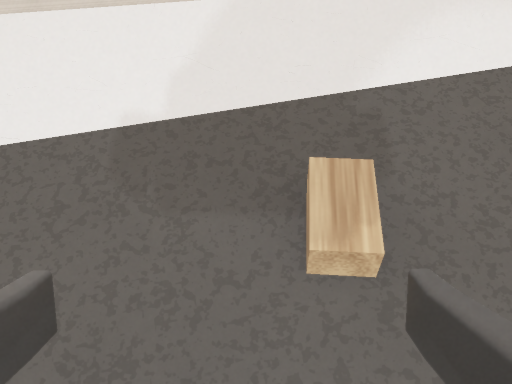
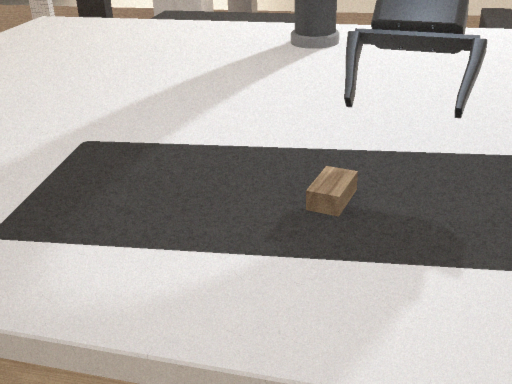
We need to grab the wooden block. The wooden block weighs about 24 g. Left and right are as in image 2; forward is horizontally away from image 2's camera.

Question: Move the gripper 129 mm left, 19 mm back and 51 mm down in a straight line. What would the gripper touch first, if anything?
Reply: The wooden block
